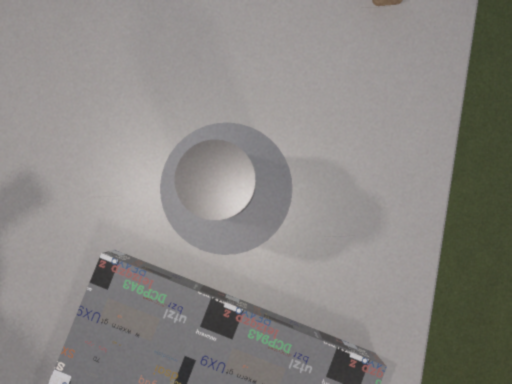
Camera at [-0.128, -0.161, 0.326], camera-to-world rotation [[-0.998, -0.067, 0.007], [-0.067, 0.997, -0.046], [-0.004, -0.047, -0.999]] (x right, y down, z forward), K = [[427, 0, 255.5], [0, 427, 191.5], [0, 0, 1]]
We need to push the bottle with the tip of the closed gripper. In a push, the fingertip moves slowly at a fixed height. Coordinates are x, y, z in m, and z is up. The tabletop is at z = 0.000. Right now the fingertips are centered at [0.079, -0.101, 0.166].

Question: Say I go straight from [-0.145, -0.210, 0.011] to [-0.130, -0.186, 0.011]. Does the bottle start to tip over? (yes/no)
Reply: no
